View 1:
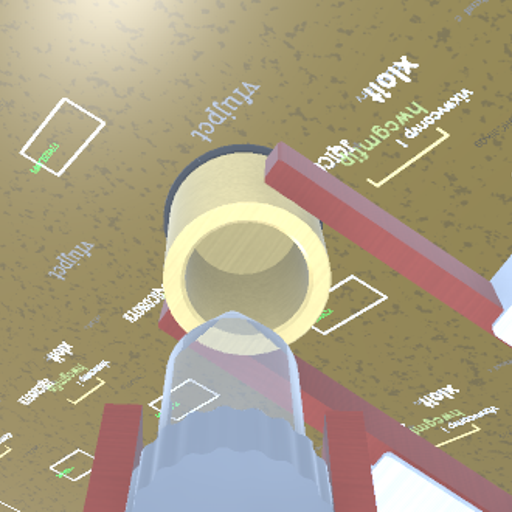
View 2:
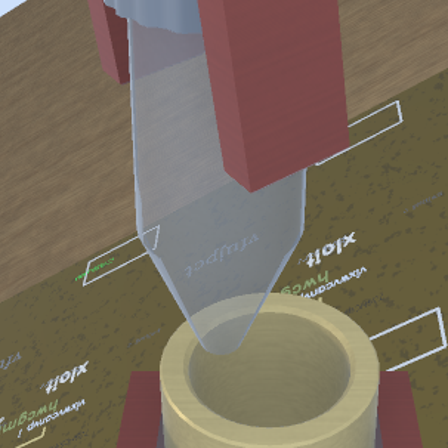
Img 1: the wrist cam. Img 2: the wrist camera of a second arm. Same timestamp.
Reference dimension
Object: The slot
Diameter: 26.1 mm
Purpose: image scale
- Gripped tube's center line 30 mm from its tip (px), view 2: (220, 176)
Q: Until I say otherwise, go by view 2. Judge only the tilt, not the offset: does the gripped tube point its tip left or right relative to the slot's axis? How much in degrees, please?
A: Left, 1.2°
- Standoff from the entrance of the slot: 5.5 mm
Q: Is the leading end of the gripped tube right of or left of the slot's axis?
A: Left
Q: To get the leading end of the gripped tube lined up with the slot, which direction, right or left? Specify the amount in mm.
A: Right, 7.7 mm
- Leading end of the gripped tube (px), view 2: (220, 341)
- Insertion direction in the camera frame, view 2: [0.00, 0.89, 0.46]
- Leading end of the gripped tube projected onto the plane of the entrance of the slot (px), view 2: (221, 368)
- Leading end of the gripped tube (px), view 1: (232, 324)
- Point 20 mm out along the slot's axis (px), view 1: (250, 327)
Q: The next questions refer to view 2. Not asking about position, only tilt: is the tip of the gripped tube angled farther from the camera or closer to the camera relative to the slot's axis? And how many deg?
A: Closer, 2.1°
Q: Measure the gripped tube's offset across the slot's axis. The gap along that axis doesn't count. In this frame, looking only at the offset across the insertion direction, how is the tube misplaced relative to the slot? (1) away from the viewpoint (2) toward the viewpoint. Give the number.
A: 2
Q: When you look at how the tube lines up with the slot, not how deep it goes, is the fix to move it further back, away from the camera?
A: Yes
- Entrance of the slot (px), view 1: (247, 281)
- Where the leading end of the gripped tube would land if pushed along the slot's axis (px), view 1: (232, 312)
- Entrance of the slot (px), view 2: (269, 361)
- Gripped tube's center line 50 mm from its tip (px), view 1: (231, 465)
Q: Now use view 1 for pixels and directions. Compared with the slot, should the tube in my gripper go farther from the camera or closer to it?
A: It should go closer to the camera.
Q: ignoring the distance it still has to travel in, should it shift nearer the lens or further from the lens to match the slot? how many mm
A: nearer the lens, 7.0 mm
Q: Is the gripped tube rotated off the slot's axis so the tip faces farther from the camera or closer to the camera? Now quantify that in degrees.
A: Farther, 2.2°
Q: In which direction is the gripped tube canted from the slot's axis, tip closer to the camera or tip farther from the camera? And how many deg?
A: Farther, 2.2°
